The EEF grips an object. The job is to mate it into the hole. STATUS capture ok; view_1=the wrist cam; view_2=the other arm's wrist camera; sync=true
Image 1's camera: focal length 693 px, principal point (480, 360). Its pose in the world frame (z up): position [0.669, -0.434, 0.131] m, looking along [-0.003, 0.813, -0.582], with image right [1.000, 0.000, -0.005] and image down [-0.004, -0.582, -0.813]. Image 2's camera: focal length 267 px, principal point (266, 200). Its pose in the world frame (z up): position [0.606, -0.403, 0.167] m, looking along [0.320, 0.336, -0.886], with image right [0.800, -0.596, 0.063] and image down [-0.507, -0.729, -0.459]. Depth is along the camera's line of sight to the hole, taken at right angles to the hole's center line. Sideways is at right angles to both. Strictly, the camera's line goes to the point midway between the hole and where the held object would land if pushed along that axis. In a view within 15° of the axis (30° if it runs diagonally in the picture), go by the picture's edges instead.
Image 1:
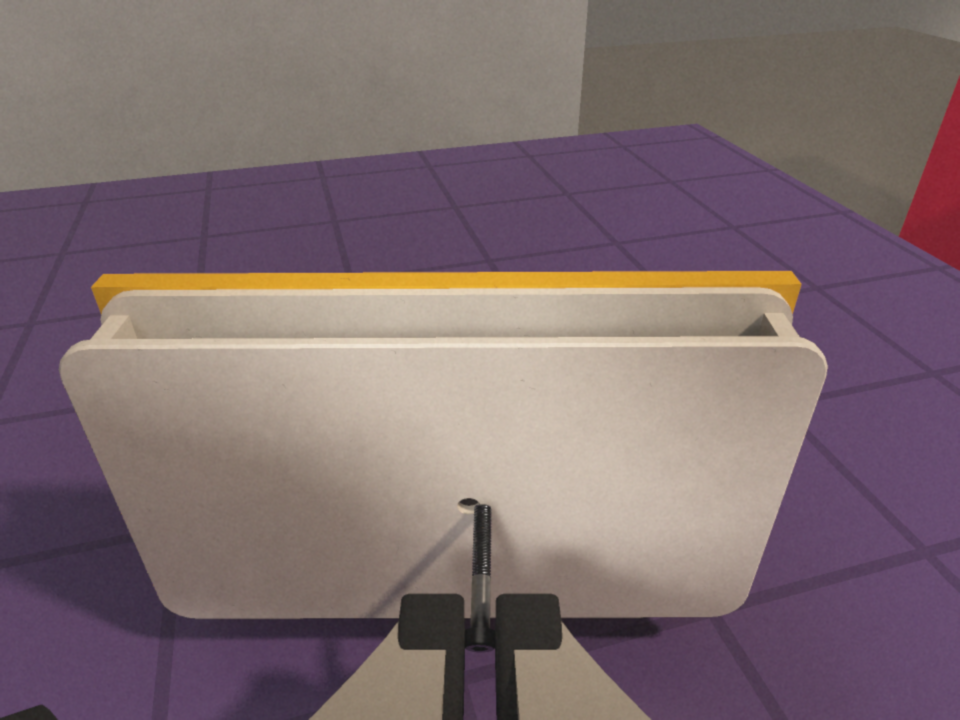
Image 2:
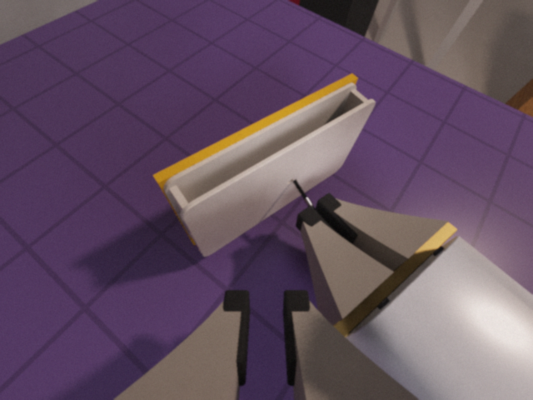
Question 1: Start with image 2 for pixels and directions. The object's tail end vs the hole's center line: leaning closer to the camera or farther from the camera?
Farther
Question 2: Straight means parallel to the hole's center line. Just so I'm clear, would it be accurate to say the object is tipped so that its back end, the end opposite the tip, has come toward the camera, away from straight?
No
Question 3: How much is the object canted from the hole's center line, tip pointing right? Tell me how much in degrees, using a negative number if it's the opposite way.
9
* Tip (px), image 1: (482, 507)
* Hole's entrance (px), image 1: (468, 506)
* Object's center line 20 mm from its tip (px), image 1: (480, 634)
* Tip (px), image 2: (294, 180)
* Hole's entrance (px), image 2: (290, 181)
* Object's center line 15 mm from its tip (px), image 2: (309, 203)
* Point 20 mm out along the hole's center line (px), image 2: (314, 209)
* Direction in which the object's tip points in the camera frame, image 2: [-0.53, -0.85, 0.05]
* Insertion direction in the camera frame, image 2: [-0.60, -0.73, 0.34]
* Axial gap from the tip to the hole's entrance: 0.001 m
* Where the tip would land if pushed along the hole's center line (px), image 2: (293, 179)
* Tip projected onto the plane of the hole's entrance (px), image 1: (482, 504)
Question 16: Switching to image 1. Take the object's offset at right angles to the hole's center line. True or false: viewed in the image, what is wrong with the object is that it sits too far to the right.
True
